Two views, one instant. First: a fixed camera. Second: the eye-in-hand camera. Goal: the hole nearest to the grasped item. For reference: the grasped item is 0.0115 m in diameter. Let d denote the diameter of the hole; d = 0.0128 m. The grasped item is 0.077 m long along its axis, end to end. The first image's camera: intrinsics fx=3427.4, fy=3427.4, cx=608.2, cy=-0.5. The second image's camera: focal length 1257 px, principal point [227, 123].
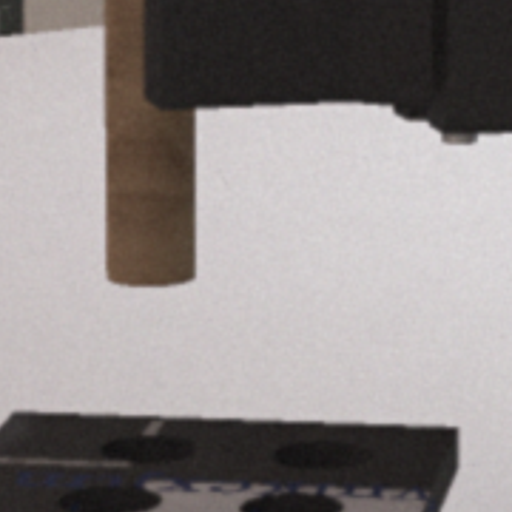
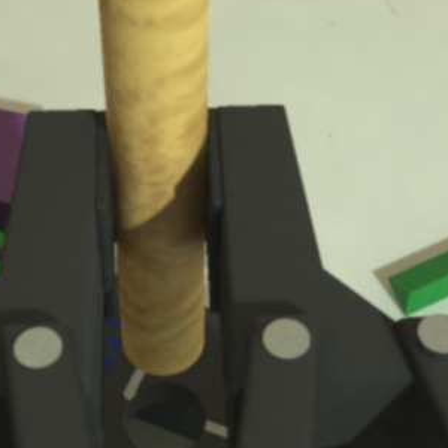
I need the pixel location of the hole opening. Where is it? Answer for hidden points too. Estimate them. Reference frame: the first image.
[149, 449]
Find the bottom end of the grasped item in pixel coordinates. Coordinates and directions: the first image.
[151, 276]
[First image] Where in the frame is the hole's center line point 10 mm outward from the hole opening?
[148, 373]
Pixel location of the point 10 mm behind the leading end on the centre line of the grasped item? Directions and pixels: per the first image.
[150, 200]
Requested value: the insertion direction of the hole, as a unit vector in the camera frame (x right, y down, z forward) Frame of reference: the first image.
[-0.01, 0.99, 0.16]
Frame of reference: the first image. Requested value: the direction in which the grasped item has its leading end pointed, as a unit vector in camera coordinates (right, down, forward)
[-0.01, 0.99, 0.16]
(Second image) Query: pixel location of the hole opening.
[165, 418]
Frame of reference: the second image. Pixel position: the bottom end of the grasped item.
[163, 340]
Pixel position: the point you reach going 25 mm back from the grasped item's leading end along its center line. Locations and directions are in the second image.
[160, 230]
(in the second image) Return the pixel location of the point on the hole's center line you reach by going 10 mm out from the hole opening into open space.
[164, 384]
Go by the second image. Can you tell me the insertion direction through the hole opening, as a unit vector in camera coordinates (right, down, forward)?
[-0.02, 0.68, 0.73]
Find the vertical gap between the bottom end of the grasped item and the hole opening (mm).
22.6
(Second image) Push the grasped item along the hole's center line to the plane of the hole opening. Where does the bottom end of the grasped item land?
[165, 421]
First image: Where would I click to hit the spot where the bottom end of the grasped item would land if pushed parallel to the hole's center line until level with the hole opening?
[152, 448]
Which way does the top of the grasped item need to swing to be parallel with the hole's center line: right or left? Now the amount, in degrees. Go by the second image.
0°
